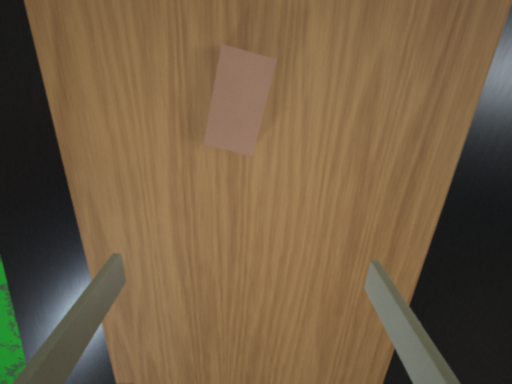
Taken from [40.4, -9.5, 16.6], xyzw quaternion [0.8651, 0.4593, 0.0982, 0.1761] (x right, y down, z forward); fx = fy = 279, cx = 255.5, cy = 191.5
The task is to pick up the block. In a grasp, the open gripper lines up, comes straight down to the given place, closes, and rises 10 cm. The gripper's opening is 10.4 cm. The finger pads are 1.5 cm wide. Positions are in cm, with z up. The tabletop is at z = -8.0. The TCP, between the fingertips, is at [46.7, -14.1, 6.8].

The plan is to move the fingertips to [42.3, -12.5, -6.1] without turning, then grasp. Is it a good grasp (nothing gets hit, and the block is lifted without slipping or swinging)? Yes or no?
Yes

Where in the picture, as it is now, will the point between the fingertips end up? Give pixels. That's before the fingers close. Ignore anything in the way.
[234, 117]

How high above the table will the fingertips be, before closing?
1.9 cm

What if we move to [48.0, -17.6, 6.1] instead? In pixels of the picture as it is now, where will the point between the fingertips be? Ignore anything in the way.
[202, 308]

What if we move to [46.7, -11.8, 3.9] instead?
[285, 212]
